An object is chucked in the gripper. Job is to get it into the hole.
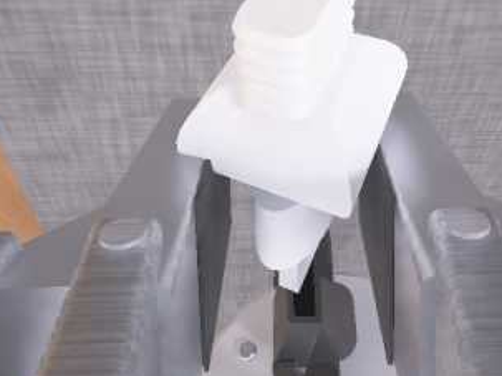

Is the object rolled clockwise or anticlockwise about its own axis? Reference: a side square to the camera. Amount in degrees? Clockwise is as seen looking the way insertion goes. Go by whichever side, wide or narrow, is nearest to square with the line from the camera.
23° clockwise
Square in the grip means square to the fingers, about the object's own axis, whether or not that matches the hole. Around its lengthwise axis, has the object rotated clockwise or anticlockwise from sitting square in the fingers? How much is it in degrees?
24° clockwise
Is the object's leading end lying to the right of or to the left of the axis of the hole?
left
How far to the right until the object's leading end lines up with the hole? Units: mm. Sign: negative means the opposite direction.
1.5
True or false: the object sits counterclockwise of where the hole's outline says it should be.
False.
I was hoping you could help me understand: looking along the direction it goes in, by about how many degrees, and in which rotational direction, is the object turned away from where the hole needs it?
24° clockwise
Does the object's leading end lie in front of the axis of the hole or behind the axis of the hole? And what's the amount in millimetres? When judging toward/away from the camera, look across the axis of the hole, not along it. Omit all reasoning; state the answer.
2.3 mm in front
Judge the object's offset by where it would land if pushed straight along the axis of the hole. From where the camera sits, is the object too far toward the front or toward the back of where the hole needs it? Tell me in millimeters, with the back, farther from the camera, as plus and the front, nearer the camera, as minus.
-2.3 mm
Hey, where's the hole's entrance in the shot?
(303, 282)
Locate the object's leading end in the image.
(301, 260)
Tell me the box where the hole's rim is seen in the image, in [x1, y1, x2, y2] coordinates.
[292, 251, 315, 316]
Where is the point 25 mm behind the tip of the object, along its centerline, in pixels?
(300, 172)
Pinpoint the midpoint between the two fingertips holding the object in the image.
(294, 159)
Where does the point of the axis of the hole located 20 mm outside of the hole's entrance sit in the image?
(321, 222)
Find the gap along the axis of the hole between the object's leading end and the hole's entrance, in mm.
10.6
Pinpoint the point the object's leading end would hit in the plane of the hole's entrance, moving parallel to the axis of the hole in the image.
(293, 291)
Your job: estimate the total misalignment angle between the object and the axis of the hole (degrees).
9
